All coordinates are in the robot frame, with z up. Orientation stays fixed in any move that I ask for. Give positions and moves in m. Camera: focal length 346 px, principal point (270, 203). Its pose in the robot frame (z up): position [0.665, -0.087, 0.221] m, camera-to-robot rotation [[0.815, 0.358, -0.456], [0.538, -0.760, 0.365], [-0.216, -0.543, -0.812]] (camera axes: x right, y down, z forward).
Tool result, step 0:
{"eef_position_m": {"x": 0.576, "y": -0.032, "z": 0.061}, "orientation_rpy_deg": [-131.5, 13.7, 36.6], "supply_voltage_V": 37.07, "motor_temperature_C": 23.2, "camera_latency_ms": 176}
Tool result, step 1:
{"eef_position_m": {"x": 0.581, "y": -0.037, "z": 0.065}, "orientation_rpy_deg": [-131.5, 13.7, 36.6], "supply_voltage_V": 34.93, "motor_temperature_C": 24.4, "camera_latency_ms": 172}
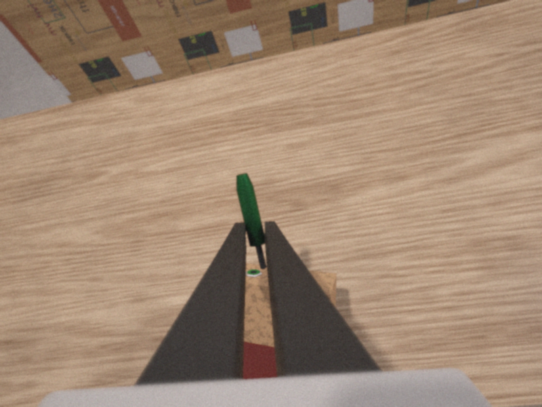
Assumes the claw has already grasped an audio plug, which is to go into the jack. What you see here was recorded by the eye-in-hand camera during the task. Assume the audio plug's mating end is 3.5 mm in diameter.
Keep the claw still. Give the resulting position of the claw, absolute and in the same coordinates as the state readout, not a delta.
{"x": 0.581, "y": -0.037, "z": 0.065}
